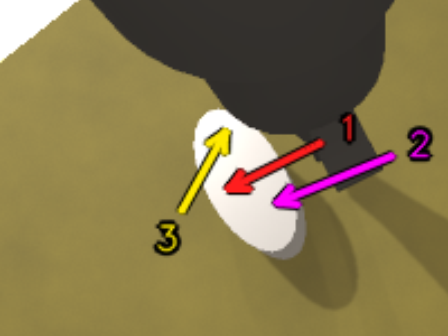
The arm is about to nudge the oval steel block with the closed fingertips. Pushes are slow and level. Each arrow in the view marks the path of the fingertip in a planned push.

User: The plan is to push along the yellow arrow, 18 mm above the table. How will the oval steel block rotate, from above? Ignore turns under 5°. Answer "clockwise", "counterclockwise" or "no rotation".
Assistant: clockwise
